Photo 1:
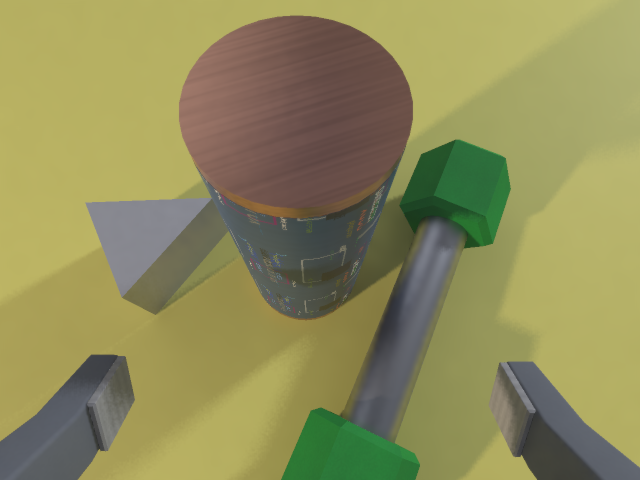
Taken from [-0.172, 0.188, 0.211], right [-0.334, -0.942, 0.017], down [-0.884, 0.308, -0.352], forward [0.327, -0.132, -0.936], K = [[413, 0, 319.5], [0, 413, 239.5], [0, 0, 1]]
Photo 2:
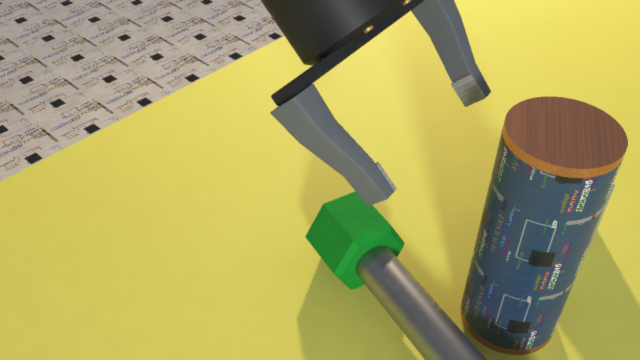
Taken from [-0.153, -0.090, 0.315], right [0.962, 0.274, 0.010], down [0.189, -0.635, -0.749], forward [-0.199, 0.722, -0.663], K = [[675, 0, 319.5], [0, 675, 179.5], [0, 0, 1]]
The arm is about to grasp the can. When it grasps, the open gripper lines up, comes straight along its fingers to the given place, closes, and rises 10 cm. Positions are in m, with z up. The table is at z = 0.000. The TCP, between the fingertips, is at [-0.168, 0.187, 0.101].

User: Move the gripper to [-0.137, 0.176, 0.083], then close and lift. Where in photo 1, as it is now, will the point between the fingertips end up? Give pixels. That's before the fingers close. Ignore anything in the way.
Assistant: [311, 274]

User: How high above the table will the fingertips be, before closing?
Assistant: 0.083 m

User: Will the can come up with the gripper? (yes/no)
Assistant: no
